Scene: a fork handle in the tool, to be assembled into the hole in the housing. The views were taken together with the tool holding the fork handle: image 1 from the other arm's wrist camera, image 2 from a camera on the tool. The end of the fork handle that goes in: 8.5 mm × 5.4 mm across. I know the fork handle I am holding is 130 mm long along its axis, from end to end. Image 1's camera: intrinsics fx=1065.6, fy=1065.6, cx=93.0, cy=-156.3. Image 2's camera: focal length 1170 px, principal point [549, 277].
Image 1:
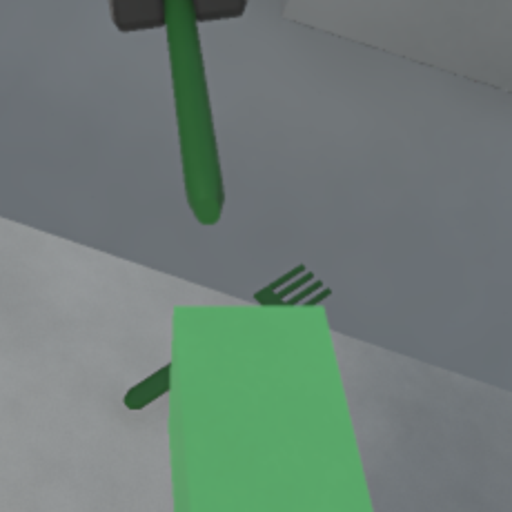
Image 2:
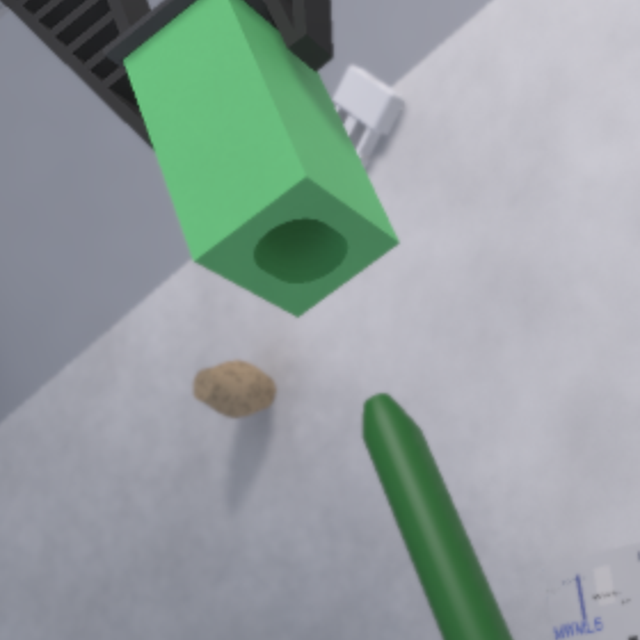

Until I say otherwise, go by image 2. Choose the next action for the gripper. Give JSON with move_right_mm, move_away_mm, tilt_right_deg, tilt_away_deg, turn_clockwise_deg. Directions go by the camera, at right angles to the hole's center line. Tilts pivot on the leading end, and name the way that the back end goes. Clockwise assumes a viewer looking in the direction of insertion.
{"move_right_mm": -1.5, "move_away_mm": 1.0, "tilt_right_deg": 0, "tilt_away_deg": 2, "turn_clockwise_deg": -9}
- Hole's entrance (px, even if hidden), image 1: [243, 369]
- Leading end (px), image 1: [207, 211]
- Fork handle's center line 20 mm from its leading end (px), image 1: [193, 112]
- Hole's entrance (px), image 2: [301, 252]
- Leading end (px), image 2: [380, 405]
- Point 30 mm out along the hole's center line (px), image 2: [386, 455]
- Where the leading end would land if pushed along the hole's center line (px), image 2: [311, 242]
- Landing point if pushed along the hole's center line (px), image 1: [228, 366]
